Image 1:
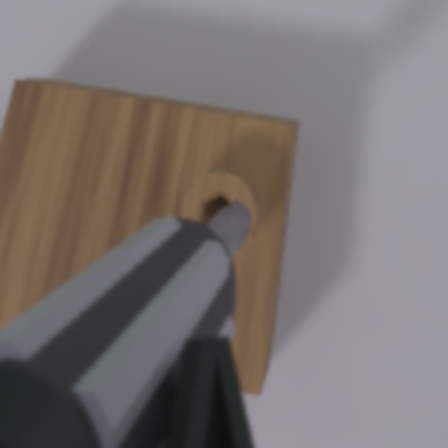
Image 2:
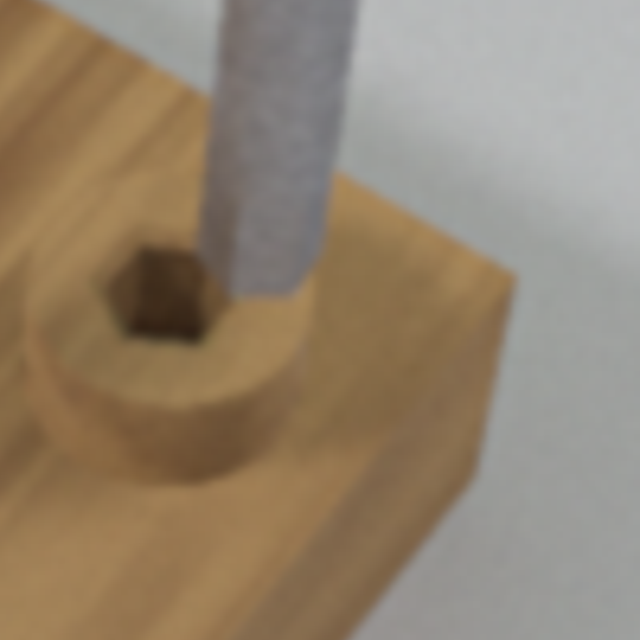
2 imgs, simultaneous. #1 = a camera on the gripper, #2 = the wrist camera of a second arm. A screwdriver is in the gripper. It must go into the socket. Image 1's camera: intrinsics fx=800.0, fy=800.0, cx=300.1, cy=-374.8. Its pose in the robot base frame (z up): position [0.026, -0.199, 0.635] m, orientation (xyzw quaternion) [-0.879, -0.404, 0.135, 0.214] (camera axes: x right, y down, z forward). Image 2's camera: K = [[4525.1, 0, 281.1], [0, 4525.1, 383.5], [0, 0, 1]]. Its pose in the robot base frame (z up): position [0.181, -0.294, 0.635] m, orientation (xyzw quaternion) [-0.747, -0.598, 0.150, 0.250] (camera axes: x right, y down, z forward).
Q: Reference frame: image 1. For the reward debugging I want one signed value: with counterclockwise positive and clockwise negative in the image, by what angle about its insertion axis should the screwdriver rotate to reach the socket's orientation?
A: -8°
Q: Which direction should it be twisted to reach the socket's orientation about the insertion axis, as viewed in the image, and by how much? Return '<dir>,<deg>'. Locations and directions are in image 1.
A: clockwise,8
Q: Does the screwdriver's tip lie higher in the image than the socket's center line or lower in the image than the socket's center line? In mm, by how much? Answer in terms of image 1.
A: 0 mm
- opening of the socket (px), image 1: (217, 216)
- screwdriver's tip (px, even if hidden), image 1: (236, 220)
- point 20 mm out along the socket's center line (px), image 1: (203, 231)
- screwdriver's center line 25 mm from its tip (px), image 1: (220, 239)
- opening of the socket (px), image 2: (171, 286)
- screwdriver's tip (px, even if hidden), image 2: (257, 255)
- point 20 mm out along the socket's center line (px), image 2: (189, 90)
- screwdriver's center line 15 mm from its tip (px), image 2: (277, 105)
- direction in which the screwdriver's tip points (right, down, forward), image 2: [-0.08, 0.55, 0.83]
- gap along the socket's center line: 7 mm
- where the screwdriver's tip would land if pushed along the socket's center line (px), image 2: (250, 317)
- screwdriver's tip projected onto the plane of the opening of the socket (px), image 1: (240, 215)
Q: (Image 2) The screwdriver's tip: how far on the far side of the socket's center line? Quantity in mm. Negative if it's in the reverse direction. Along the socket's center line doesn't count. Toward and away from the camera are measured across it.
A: -2
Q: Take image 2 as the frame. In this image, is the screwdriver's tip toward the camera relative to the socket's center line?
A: yes
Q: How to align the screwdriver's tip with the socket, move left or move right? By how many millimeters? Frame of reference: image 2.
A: 5 mm left
